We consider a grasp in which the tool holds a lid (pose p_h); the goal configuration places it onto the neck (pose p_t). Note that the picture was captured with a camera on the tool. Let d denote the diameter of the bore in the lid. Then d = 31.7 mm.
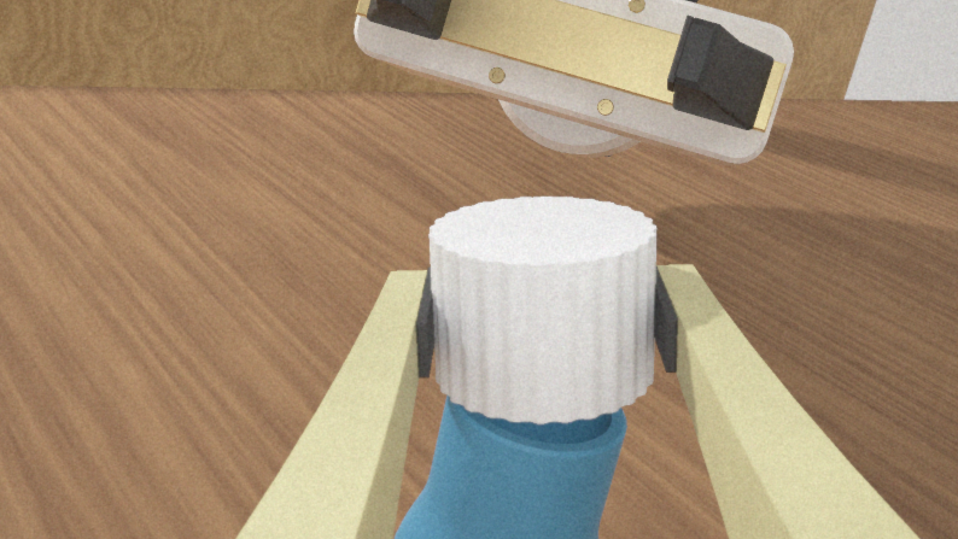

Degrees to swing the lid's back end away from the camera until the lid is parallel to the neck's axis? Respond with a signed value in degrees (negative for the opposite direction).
-1
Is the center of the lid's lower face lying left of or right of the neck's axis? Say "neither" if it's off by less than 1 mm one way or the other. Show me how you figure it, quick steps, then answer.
Leading end at (544, 371), neck at (539, 400)
Gap along the axis ≈ 4.4 mm
Pushed straight on, it lands at (538, 394)
Its miss has a component of 1.9 px left
Scale that way ≈ 6.1 px/mm
Offset = 1.9 / 6.1 = 0.3 mm
=> neither
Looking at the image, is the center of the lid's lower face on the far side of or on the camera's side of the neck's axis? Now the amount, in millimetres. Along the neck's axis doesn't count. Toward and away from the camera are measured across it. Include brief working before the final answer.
Leading end at (544, 371), neck at (539, 400)
Gap along the axis ≈ 4.4 mm
Pushed straight on, it lands at (538, 394)
Its miss has a component of 6.1 px away from the camera
Scale that way ≈ 2.99 px/mm
Offset = 6.1 / 2.99 = 2.0 mm
=> far side, 2.0 mm
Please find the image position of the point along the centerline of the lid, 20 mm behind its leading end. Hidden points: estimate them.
(542, 255)
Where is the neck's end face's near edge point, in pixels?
(527, 446)
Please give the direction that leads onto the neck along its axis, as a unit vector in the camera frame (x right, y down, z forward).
[-0.21, 0.92, 0.33]
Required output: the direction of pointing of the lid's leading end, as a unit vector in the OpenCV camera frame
[0.02, 0.96, 0.28]
